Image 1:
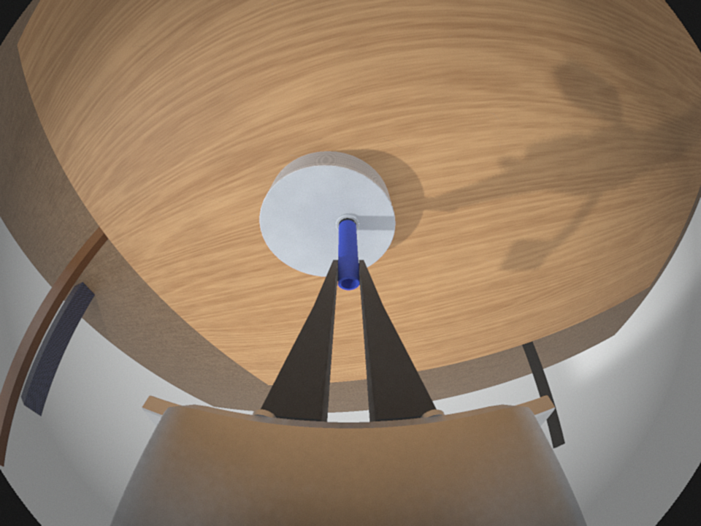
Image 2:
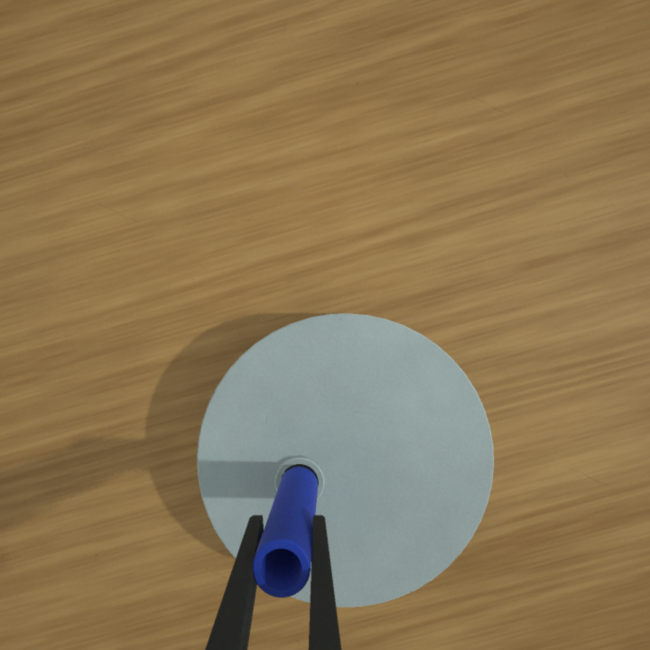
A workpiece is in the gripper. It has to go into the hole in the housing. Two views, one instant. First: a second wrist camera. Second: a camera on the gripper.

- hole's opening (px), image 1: (347, 225)
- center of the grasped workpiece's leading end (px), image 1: (347, 227)
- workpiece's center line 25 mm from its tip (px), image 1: (348, 252)
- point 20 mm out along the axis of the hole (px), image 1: (347, 243)
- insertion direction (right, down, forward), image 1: [-0.01, -0.68, 0.74]
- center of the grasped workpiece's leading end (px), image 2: (299, 485)
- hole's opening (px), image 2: (299, 482)
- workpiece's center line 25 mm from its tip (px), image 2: (292, 518)
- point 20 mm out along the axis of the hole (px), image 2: (295, 509)
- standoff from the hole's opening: 2.6 mm
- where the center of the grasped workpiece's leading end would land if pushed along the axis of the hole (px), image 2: (299, 482)
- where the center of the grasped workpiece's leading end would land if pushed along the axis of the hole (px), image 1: (347, 225)
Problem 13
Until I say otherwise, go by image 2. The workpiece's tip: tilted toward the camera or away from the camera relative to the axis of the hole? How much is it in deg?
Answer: 2° away
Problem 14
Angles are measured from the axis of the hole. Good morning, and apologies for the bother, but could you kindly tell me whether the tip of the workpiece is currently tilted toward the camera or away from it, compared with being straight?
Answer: Away
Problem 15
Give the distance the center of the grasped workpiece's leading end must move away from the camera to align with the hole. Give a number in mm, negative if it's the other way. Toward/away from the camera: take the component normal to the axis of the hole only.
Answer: 0.0
